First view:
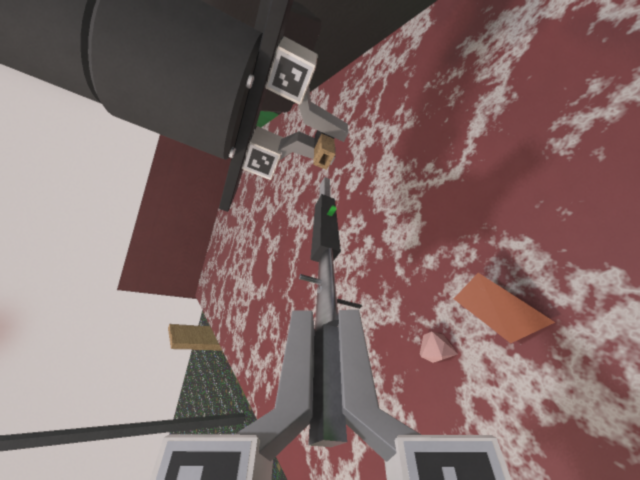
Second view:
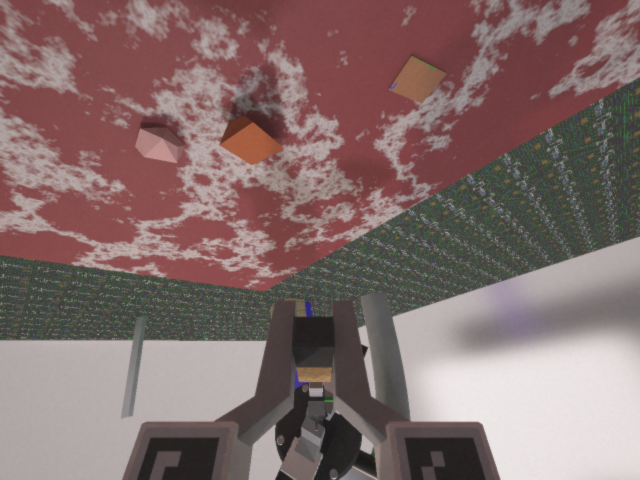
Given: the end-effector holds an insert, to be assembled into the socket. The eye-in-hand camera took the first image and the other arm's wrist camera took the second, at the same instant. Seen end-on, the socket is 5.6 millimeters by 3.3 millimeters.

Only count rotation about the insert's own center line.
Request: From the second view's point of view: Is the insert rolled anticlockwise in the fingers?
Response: Yes
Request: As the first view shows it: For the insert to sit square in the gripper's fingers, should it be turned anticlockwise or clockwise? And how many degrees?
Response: Anticlockwise, 26.7 degrees
